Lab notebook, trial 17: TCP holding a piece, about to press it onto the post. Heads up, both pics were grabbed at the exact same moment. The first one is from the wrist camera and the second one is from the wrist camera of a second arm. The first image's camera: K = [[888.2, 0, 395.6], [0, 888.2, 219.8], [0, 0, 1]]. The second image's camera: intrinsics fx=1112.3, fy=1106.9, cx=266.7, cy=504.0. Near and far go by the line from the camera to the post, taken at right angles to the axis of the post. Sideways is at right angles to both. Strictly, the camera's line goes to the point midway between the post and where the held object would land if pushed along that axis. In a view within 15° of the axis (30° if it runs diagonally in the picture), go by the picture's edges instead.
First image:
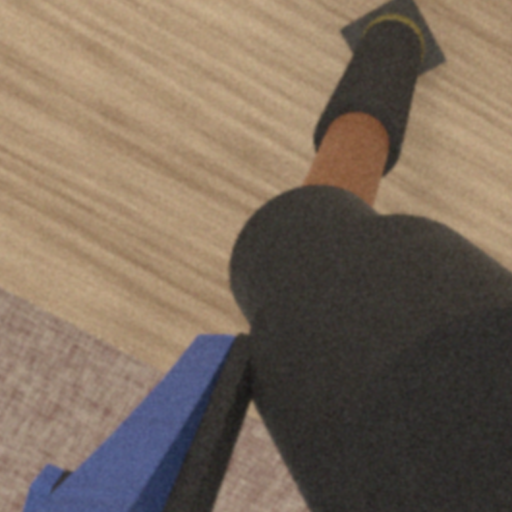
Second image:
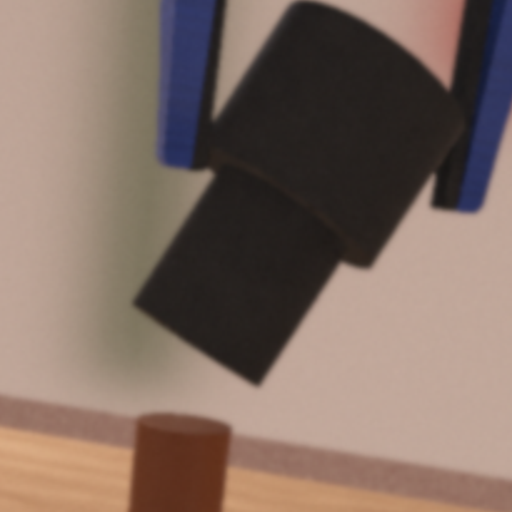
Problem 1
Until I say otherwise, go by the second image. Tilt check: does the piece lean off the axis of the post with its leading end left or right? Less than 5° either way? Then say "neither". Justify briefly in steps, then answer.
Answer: Leading end at (195, 346)
30 mm back along its center line: (302, 181)
If it were straight, that would be at (215, 143)
The difference has a component of 91.8 px right
At about 6.71 px/mm, that's 91.8 / 6.71 = 13.7 mm
Its back end leans asin(13.7 / 30) = 27° that way, so its leading end points left
=> left
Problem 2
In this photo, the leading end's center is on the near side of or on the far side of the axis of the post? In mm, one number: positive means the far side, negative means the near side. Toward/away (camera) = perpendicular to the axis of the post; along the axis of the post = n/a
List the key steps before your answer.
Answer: The second image: leading end at (195, 346), post at (184, 423)
The first image: leading end at (309, 262), post at (306, 280)
Let g be the gap along the axis, d the offset away from the second image's camera, and s the offset to the right in the second image
s ≈ 0.5 mm
In the second image it looks 11.8 mm out along the axis: 0.98 g + 0.2 d = 11.8
In the first image it looks -2.6 mm out along the axis: 0.49 g - 0.87 d - 0.1 s = -2.6
Solving: g = 10.3 mm, d = 8.7 mm
=> 8.7
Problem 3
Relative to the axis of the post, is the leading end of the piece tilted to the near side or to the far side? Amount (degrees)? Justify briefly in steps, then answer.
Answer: If it were straight, the piece would be seen about 83° from end-on
It's seen about 92° from end-on
Its back end leans 92 - 83 = 9° to the far side, so its leading end points to the near side
=> near side, 9°
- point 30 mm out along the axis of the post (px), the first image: (265, 392)
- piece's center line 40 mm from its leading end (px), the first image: (435, 408)
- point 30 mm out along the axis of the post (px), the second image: (205, 216)
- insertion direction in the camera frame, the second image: [-0.12, 0.96, 0.26]
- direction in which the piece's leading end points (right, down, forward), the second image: [-0.55, 0.83, 0.05]
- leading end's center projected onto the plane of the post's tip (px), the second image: (188, 412)
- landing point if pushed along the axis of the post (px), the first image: (320, 232)
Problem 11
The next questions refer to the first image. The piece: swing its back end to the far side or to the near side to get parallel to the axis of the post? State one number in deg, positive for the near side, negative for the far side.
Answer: -13
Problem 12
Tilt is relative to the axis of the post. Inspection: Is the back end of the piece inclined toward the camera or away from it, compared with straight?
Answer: The back end is inclined 13° toward the camera.
